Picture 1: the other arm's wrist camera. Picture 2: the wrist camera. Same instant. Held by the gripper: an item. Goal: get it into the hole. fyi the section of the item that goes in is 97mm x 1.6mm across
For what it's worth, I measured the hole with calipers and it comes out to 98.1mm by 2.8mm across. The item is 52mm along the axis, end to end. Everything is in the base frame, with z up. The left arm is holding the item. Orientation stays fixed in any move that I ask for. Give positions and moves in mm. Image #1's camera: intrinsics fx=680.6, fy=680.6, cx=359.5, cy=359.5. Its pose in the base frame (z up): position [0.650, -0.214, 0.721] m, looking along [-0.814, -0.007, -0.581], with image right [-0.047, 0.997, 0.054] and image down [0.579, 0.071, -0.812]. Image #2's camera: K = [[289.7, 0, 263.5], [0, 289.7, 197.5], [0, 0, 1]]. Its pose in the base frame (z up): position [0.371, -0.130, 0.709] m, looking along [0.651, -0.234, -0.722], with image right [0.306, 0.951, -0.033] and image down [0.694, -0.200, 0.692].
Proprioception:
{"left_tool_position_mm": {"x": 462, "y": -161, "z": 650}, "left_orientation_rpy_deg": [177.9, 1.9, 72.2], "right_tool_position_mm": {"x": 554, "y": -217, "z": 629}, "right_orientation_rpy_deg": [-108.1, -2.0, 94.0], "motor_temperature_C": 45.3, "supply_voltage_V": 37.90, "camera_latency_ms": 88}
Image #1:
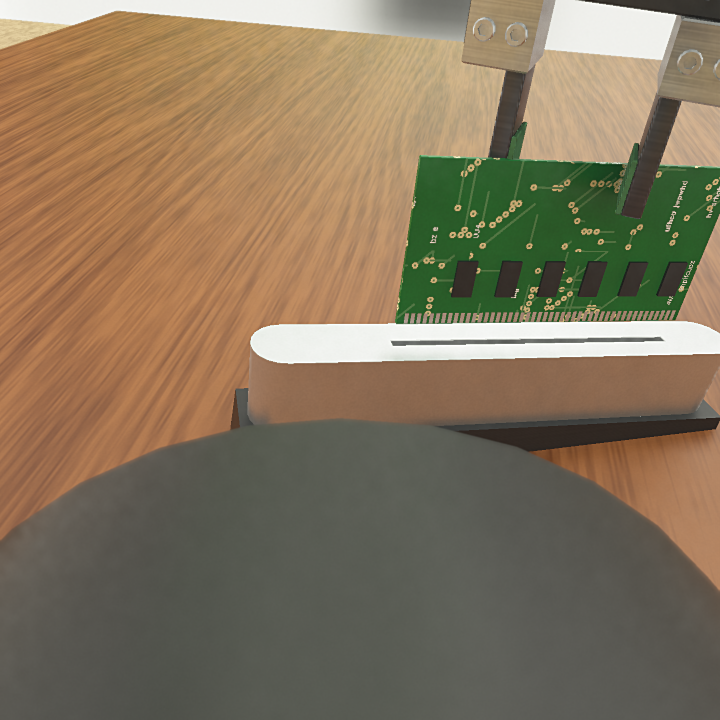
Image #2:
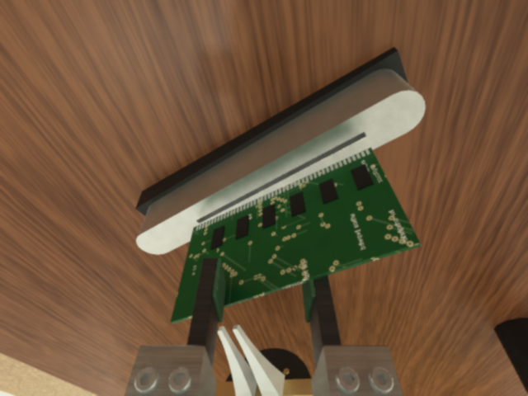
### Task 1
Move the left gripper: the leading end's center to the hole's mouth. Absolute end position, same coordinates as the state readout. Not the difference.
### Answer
{"x": 462, "y": -162, "z": 643}
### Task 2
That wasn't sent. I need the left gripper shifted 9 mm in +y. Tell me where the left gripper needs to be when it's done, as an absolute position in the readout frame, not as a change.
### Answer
{"x": 462, "y": -152, "z": 650}
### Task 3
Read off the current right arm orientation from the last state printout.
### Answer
[-108.1, -2.0, 94.0]
